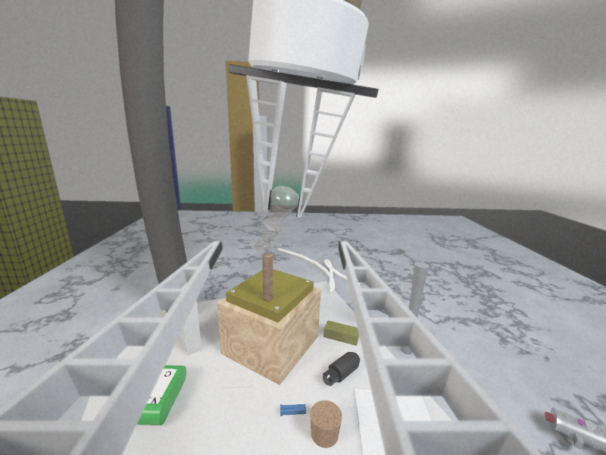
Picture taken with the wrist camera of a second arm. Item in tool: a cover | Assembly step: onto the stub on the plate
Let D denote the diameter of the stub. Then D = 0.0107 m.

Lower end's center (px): [261, 249]
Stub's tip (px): [267, 253]
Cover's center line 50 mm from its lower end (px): [280, 208]
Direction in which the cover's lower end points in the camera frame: [-0.41, 0.81, 0.42]
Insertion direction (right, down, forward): [-0.03, 0.95, 0.32]
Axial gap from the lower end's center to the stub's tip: 3.8 mm
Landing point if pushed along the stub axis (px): [261, 253]

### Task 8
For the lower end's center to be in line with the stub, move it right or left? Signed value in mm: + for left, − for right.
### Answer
-6.1

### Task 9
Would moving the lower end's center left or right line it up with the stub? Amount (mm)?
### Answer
Right, 6.1 mm

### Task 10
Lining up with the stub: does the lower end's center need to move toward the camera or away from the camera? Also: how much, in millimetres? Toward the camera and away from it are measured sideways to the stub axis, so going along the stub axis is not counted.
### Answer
Hard to tell from this view: somewhere between 5.0 mm toward and 6.0 mm away. I'd look again from closer, or from another side.

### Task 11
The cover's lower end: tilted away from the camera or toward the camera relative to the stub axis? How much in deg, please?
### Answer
Away, 12 deg

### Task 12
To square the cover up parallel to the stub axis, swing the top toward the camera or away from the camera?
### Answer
Away

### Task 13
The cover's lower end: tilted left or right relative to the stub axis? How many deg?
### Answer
Left, 21 deg

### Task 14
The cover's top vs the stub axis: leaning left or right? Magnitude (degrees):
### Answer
Right, 21 deg
